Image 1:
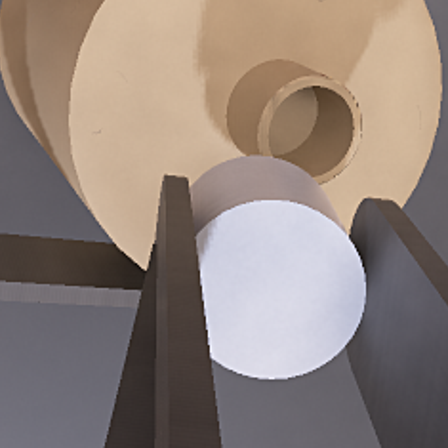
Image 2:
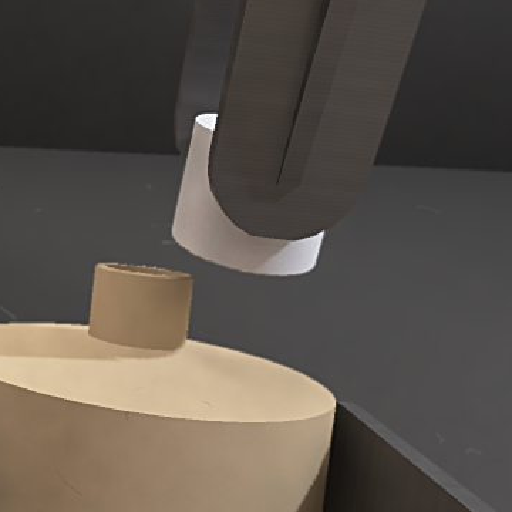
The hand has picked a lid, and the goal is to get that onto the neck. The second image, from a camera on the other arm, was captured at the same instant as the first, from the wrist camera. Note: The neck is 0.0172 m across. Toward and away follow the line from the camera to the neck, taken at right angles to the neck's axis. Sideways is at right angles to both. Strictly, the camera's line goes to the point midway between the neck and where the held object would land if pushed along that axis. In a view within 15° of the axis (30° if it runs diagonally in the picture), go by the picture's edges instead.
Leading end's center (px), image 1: (255, 233)
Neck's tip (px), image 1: (311, 132)
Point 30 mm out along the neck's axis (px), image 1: (426, 198)
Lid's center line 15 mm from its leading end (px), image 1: (267, 275)
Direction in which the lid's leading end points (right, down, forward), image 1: [0.06, -0.12, 0.99]
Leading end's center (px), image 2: (241, 246)
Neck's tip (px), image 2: (144, 270)
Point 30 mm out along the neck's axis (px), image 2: (163, 101)
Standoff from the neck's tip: 6.4 mm
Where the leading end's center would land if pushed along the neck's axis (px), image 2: (236, 285)
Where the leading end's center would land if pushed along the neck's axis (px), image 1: (237, 217)
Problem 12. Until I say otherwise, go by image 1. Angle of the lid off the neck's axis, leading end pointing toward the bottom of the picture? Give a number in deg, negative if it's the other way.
-10
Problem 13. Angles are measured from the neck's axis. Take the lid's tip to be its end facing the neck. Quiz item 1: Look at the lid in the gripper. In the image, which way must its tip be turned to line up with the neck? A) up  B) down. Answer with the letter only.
B
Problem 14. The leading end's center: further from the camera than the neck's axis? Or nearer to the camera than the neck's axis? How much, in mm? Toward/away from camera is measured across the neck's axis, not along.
Nearer, 2.0 mm
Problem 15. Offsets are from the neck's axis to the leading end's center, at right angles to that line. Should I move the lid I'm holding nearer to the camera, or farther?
I should move it farther.
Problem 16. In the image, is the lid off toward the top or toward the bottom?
Bottom
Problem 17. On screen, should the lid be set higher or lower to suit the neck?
higher
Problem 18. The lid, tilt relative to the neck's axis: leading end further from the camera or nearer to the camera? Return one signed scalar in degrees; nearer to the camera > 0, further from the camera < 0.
-15
